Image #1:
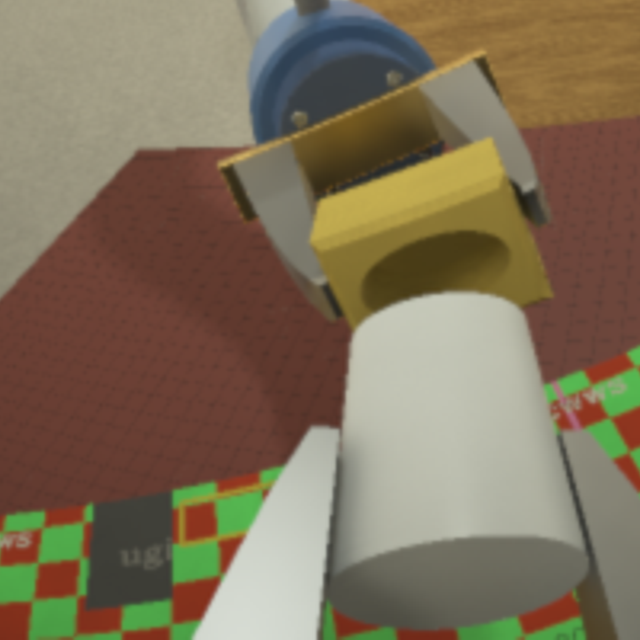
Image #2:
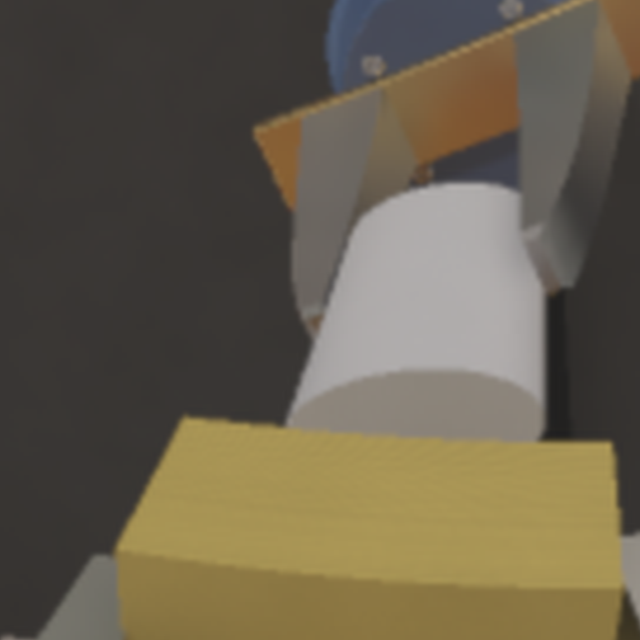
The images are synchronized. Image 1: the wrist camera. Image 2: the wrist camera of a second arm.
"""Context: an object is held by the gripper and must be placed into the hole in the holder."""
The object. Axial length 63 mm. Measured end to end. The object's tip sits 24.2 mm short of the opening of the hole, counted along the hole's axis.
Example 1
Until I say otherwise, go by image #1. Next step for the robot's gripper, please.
Turn the object 11.8° counterclockwise, as seen from its back end. Then push it straight in.
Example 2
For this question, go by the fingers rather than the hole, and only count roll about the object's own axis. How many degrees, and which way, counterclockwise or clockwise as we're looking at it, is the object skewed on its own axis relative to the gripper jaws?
12.6 degrees counterclockwise
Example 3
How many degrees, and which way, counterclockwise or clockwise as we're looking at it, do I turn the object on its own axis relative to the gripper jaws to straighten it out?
12.6 degrees clockwise
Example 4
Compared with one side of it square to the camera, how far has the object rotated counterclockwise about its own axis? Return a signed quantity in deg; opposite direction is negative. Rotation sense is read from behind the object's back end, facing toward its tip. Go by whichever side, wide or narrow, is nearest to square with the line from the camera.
5.5
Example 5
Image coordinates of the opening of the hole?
(434, 276)
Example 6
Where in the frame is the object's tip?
(438, 335)
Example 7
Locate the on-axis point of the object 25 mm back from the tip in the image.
(444, 415)
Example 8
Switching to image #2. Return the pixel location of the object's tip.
(412, 432)
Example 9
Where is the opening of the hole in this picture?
(388, 547)
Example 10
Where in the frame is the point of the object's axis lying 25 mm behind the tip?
(428, 339)
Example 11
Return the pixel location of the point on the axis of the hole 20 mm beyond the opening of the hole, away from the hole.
(407, 449)
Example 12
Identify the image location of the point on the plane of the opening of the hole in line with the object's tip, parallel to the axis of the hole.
(390, 547)
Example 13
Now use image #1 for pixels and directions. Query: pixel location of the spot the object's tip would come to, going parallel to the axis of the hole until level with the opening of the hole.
(434, 276)
